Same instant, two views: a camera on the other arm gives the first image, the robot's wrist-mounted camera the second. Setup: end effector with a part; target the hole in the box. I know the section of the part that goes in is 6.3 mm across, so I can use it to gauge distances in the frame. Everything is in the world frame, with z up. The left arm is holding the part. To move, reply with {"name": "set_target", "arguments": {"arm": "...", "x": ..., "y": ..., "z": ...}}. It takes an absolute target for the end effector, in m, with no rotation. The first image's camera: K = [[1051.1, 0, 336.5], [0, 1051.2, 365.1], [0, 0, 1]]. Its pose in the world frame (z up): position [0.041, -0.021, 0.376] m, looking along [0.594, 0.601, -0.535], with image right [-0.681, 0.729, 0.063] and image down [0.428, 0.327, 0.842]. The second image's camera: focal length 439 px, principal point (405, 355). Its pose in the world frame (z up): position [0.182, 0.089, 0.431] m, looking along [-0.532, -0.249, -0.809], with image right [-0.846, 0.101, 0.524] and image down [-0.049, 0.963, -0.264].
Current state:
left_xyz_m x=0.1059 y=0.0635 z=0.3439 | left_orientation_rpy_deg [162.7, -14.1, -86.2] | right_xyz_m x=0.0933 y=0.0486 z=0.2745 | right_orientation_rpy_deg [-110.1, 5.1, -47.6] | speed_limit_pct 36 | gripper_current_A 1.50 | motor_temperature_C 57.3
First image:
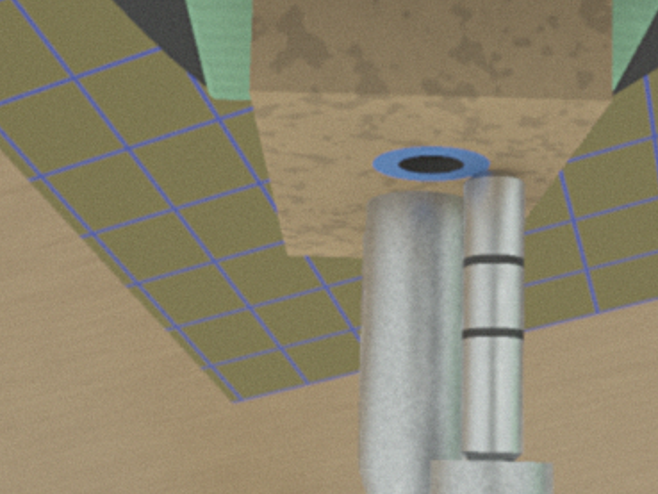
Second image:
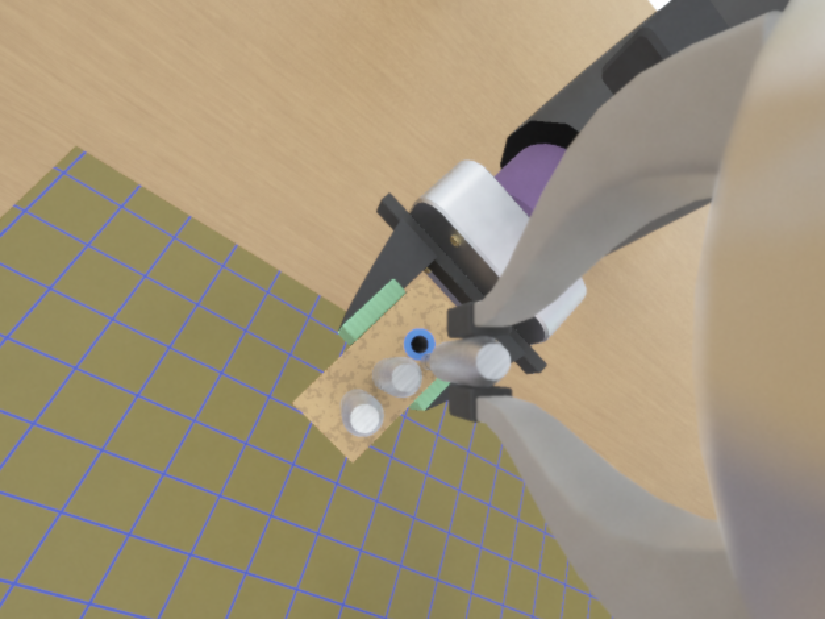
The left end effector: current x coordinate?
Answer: 0.1059 m
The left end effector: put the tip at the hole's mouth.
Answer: {"name": "set_target", "arguments": {"arm": "left", "x": 0.1090, "y": 0.0569, "z": 0.3440}}
